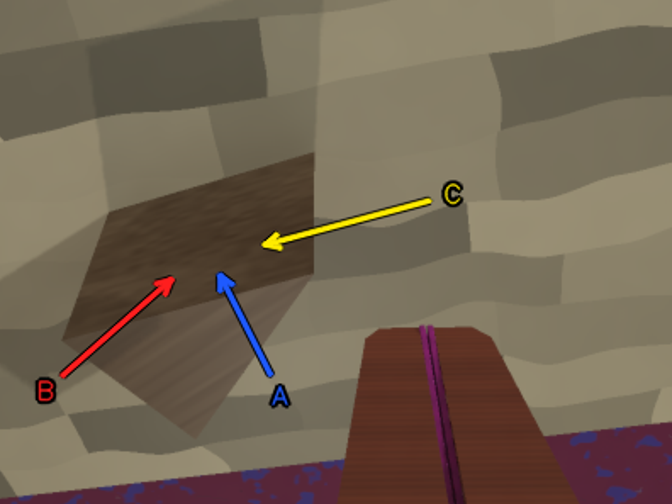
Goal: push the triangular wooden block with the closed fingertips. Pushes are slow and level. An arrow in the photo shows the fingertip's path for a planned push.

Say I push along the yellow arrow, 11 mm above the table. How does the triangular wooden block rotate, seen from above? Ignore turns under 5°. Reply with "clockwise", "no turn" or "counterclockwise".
counterclockwise
